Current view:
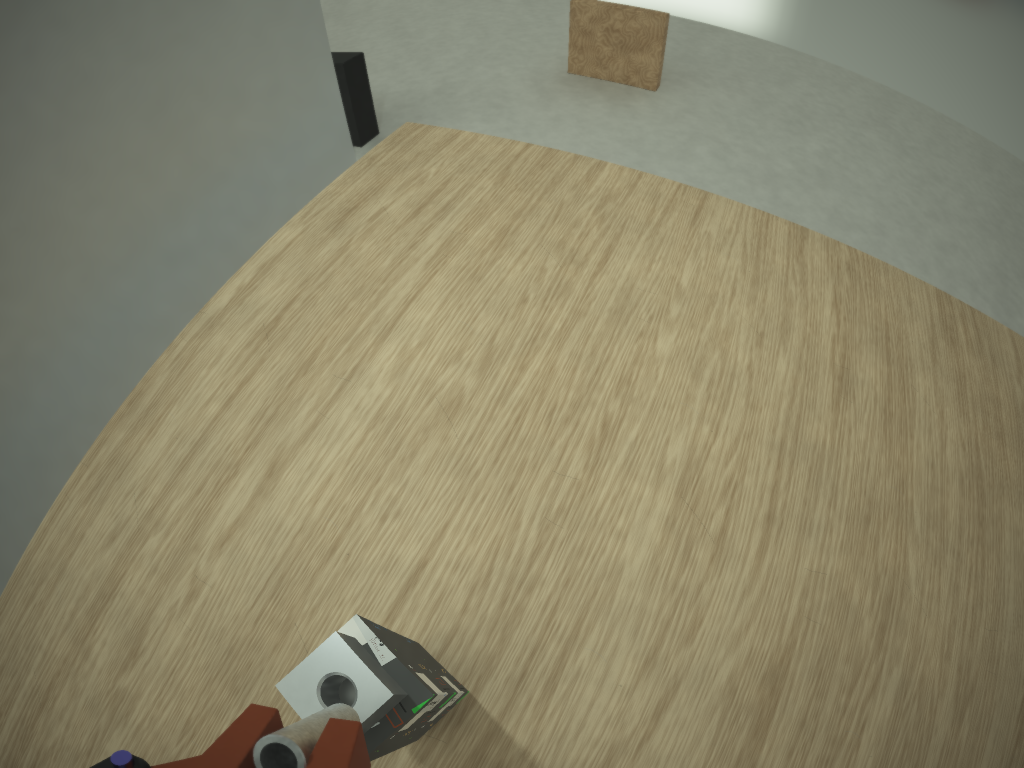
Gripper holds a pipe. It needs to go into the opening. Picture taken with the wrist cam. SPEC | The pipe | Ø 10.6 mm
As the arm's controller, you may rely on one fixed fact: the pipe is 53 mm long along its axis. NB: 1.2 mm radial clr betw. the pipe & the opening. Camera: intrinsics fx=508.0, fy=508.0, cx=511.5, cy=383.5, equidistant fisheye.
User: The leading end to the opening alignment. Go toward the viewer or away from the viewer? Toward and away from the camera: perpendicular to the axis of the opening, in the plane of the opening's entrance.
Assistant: Away
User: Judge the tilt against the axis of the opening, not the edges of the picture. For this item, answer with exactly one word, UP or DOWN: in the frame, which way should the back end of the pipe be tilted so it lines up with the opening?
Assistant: UP
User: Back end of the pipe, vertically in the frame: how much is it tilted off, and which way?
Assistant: 7°, down
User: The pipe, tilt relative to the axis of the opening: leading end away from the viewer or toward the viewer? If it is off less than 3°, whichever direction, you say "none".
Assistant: Away
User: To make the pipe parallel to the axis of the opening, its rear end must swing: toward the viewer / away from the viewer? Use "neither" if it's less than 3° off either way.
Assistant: Away
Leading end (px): [341, 720]
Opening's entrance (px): [336, 693]
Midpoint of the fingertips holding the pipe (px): [309, 736]
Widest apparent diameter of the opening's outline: 37 px
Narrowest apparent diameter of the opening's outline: 34 px
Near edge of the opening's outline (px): [354, 692]
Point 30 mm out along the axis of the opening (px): [301, 691]
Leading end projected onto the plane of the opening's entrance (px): [371, 716]
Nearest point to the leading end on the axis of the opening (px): [301, 691]
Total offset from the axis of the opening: 14.5 mm
